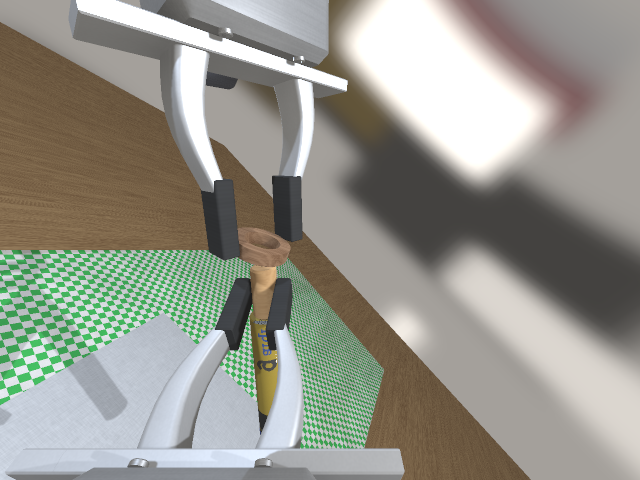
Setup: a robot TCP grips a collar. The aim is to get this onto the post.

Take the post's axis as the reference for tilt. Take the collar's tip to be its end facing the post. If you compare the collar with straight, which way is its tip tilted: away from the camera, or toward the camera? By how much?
Away from the camera, 8 degrees
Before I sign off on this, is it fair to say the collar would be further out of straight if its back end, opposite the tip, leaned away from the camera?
No
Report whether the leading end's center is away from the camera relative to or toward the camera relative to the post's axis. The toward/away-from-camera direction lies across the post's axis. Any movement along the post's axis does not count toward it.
toward
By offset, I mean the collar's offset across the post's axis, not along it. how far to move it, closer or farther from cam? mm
farther, 4.5 mm
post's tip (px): [262, 266]
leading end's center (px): [259, 251]
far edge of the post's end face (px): [262, 262]
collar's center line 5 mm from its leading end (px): [261, 243]
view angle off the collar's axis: 64°
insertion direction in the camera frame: [0.00, 0.96, 0.29]
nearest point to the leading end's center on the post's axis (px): [261, 249]
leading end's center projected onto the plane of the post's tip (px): [260, 270]
